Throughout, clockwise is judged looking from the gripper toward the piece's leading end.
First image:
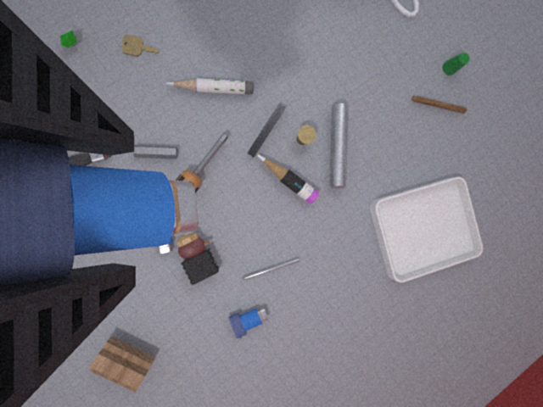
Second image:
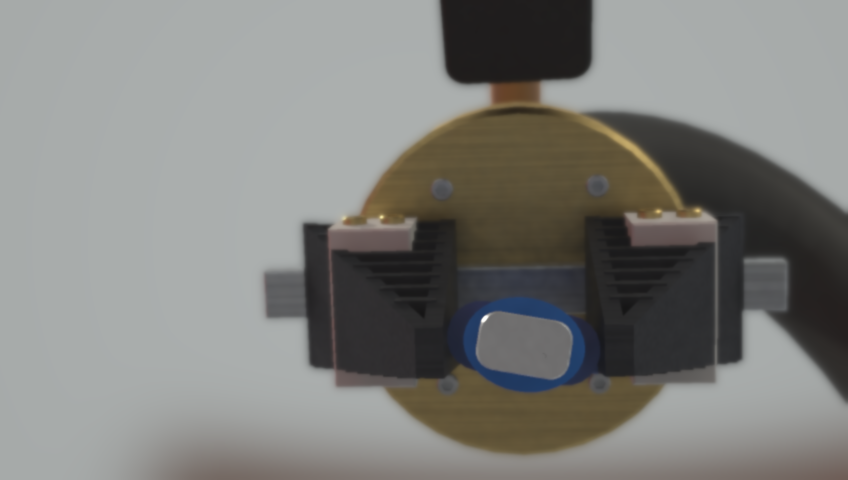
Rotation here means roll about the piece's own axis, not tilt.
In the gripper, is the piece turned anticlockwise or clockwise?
Anticlockwise
